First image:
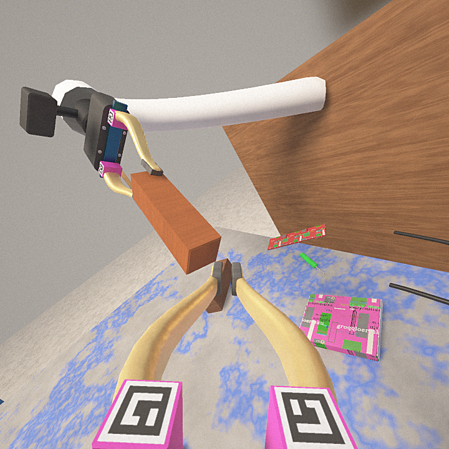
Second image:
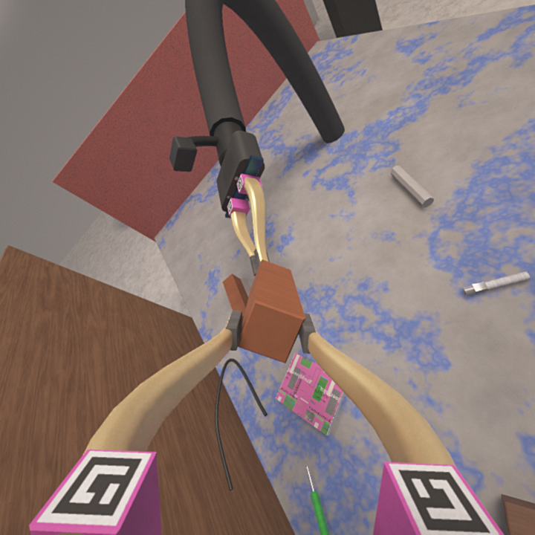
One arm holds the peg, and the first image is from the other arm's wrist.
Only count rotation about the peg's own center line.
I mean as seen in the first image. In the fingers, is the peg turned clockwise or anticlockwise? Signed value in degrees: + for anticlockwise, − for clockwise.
19

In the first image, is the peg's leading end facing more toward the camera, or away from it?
Toward

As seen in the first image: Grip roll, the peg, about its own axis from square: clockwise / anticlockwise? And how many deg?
19 degrees anticlockwise

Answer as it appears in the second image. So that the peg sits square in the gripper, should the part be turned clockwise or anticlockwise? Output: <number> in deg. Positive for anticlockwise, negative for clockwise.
19

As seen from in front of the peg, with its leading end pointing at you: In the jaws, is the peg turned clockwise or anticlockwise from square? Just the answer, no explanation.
Anticlockwise
